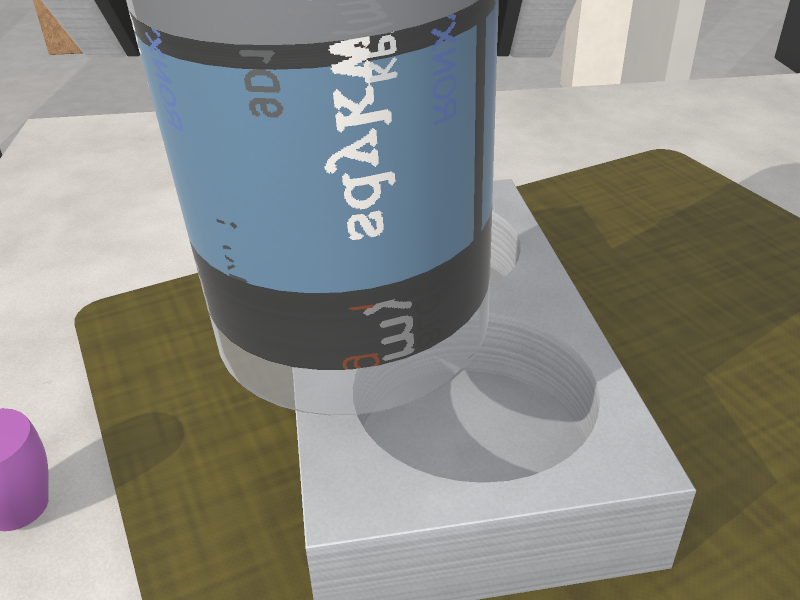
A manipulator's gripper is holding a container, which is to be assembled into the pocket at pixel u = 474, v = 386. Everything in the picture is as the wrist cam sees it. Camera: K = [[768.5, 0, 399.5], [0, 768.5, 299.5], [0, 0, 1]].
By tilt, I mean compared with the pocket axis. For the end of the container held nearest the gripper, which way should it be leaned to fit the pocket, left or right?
right
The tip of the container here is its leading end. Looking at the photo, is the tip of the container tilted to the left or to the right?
To the right.
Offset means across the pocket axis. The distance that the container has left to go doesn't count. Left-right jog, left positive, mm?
-31 mm
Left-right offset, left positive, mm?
31 mm
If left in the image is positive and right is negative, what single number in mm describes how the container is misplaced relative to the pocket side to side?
+31 mm
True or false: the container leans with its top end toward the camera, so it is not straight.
True
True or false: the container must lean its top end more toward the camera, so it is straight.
False
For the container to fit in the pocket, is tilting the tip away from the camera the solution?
No
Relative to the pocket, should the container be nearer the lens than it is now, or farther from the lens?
Farther
